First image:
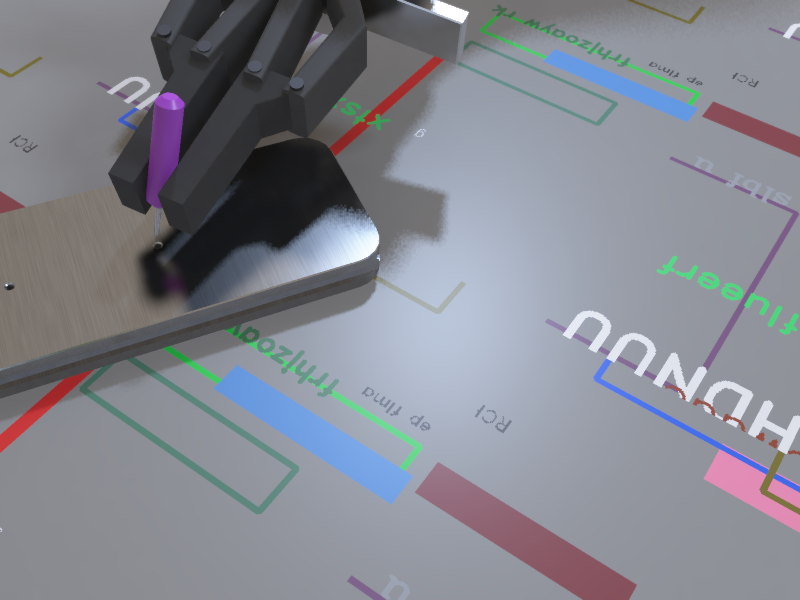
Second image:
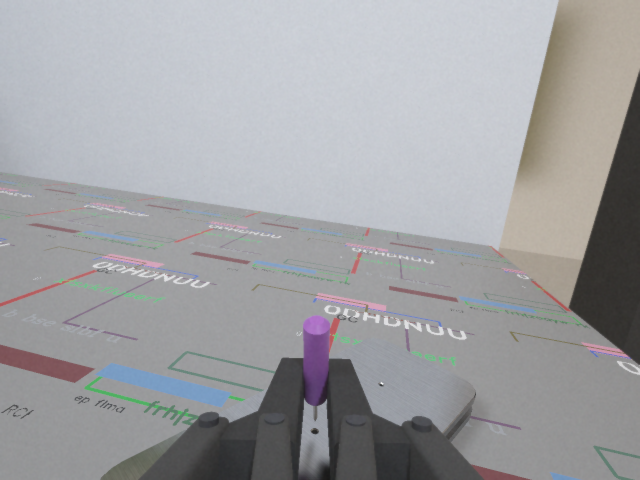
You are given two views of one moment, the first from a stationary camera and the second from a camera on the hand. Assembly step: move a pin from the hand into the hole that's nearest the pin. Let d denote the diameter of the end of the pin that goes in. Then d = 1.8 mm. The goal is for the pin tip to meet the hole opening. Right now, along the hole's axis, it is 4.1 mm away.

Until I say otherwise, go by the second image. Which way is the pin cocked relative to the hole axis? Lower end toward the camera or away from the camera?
Away
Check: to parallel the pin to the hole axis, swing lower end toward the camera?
Yes
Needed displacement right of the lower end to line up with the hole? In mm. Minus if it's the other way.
0.4
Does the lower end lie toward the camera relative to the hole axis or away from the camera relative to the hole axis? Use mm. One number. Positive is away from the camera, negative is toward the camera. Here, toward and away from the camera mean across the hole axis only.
0.3
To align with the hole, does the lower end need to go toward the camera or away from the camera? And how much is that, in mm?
0.3 mm toward
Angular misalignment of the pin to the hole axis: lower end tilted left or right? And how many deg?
4° right
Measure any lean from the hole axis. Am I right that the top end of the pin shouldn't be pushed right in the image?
No
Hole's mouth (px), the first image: (157, 245)
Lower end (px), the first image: (155, 237)
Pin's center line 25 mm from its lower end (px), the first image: (162, 172)
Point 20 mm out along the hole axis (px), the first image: (147, 201)
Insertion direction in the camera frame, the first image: [-0.04, 0.64, 0.76]
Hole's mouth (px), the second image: (314, 431)
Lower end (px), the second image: (315, 421)
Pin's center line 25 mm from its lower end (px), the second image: (315, 376)
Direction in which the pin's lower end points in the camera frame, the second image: [-0.01, 0.87, 0.49]
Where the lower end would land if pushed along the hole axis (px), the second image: (313, 430)
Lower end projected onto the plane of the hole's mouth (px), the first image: (157, 246)
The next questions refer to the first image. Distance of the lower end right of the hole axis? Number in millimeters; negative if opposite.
0.0
